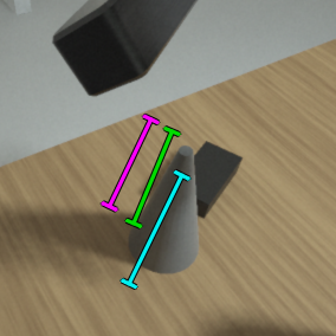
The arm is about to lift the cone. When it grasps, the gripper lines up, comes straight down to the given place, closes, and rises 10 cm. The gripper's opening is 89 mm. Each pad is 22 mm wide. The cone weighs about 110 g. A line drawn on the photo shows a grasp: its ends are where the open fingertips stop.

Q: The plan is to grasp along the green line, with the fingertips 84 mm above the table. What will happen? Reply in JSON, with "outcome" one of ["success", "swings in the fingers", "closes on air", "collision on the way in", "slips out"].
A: {"outcome": "slips out"}
